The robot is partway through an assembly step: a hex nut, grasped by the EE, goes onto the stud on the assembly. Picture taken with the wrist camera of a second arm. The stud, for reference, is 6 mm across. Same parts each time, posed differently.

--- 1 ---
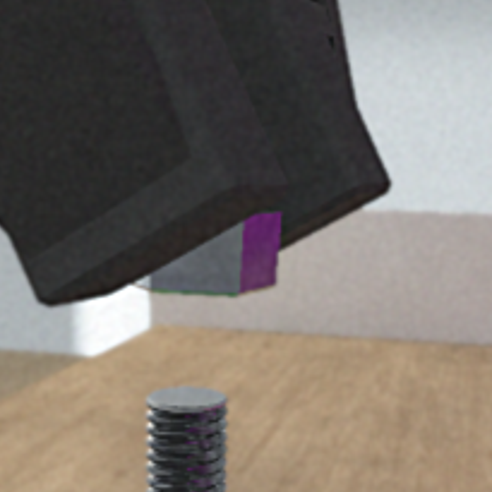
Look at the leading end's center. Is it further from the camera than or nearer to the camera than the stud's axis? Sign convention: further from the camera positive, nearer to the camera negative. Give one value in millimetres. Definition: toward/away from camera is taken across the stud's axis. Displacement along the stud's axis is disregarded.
-1

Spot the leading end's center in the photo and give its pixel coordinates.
(194, 284)

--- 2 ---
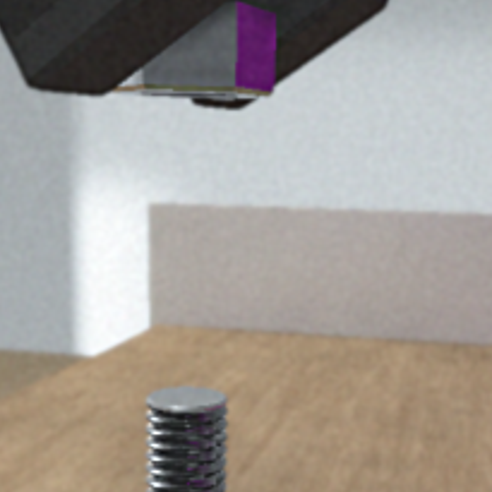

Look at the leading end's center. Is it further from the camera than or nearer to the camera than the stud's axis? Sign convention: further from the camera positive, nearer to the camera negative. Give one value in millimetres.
0

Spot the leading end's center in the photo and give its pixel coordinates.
(189, 94)

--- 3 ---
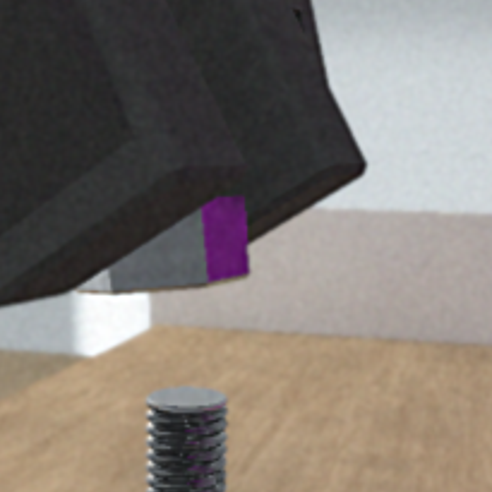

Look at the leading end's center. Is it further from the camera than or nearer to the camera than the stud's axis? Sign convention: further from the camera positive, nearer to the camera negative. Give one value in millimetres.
-6

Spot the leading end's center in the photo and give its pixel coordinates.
(162, 286)

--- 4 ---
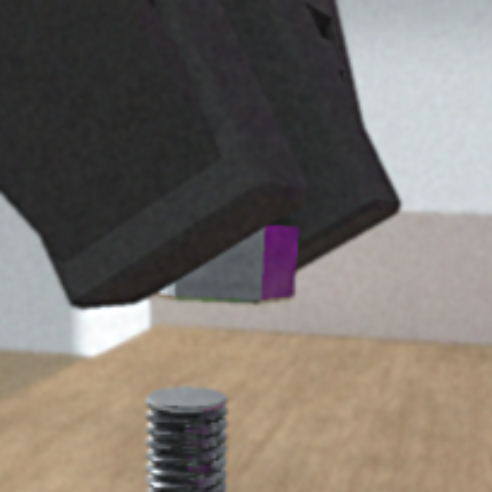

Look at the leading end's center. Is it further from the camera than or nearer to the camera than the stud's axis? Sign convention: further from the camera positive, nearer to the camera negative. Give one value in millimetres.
1

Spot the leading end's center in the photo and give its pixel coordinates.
(215, 297)
